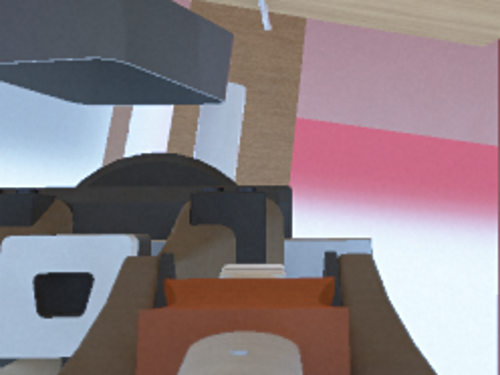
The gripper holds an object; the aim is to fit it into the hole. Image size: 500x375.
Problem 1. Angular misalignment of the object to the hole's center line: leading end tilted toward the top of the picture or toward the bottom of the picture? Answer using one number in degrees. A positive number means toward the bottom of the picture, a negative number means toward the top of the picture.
-6
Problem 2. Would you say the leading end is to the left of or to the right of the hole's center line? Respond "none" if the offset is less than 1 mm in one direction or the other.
right
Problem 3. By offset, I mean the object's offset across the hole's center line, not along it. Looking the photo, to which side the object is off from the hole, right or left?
Right
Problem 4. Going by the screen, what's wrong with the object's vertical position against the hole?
It's high
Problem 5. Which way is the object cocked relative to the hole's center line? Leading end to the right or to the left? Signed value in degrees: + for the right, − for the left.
1
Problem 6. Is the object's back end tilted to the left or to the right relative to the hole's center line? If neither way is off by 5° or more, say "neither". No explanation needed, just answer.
neither
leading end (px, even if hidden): (253, 284)
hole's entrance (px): (62, 294)
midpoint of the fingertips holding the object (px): (249, 290)
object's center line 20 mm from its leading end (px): (248, 317)
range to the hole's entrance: 13.1 cm
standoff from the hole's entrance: 16.6 mm
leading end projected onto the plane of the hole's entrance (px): (254, 277)
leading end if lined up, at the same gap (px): (31, 305)
